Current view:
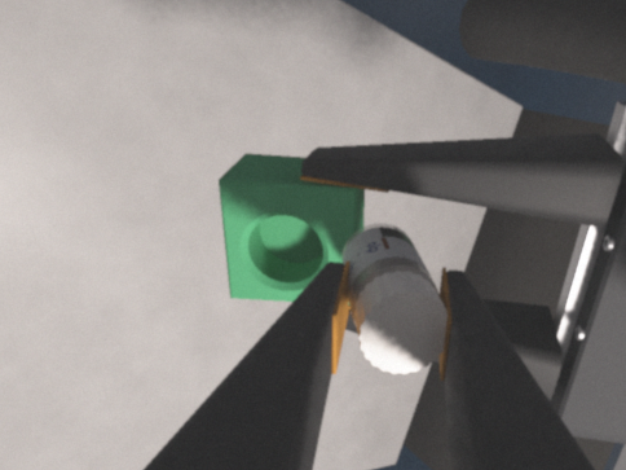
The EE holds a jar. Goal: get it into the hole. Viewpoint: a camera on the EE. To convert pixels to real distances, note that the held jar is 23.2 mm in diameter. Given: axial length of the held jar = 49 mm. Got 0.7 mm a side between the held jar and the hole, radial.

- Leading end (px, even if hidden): [378, 255]
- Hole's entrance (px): [284, 252]
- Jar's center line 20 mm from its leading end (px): [387, 282]
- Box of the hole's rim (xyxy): [246, 217, 322, 285]
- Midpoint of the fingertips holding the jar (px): [394, 290]
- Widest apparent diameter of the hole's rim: 78 px
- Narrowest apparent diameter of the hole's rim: 66 px
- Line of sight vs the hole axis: 29 degrees
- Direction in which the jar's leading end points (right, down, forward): [-0.21, -0.38, 0.90]
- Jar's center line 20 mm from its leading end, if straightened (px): [373, 287]
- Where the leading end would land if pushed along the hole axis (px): [378, 249]
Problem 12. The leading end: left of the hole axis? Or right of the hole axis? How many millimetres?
28.6 mm right
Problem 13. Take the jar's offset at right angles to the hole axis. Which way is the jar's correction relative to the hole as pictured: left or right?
Left
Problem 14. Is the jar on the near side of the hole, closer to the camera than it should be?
Yes
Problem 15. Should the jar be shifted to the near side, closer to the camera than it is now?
No
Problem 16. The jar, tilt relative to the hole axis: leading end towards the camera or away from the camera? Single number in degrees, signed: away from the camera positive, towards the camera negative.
7
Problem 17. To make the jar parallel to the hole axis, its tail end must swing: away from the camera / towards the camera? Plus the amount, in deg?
7 degrees away
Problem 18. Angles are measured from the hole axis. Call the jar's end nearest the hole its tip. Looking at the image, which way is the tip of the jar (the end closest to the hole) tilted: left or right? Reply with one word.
left
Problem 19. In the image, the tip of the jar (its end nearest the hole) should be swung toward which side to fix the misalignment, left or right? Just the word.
right
